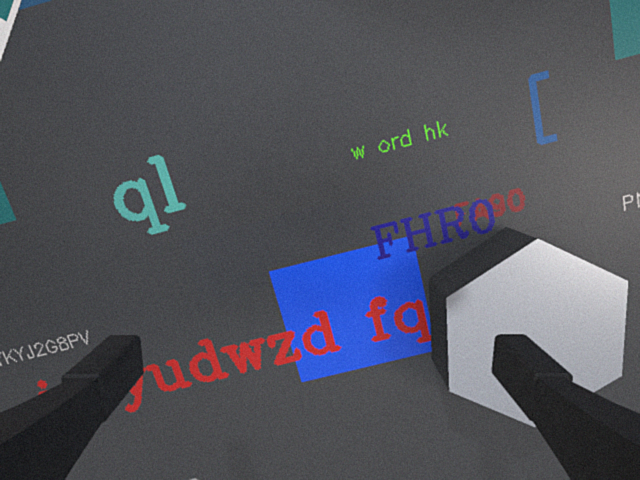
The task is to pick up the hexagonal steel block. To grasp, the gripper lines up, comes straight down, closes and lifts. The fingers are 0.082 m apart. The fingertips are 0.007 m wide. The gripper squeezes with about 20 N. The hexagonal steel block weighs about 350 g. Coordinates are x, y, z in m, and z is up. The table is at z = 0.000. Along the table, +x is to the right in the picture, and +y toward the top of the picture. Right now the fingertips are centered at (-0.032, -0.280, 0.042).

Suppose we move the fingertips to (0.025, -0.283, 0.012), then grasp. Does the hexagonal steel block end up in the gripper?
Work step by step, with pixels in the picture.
Open fingertips: (369, 316) and (632, 316)
Their height above the table: 0.012 m
Way in: clear.
The fingers overlap it by 0.007 m from their tips.
Width at the pads: 0.052 m
Once gripped, the pads press on it about 5° from head-on.
Weight: about 350 g
Center of mass: (520, 324), 0.004 m horizontally from the middle of where it's gripped
The pads can hold that.
Answer: Yes

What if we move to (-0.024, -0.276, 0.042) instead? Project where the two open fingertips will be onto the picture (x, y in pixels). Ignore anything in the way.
(176, 342) and (527, 341)

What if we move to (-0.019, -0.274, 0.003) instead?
(232, 281) and (484, 281)
